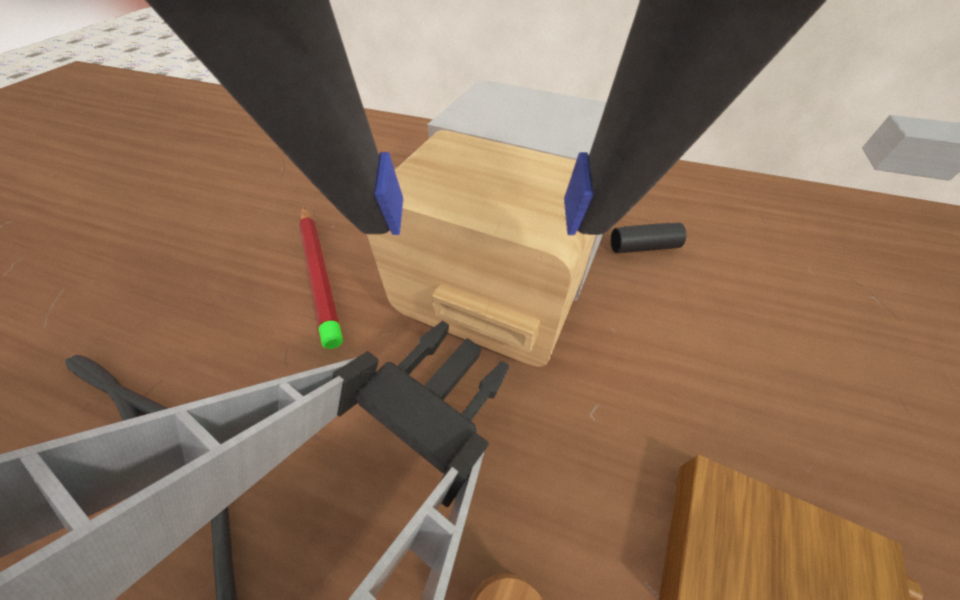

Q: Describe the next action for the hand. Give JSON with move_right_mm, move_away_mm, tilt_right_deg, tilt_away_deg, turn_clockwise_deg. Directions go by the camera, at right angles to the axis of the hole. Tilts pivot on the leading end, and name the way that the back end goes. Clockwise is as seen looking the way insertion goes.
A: {"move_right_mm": -2.0, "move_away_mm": -6.7, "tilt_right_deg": 10, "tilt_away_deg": 2, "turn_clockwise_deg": -7}
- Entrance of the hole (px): (480, 323)
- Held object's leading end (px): (473, 346)
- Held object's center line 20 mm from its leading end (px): (439, 386)
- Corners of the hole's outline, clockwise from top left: (438, 302), (525, 335), (524, 346), (439, 313)
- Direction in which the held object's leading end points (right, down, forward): [0.57, -0.60, 0.57]
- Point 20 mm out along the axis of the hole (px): (454, 369)
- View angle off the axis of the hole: 59 deg
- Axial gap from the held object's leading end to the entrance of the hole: 5.7 mm
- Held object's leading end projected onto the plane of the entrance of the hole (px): (480, 334)
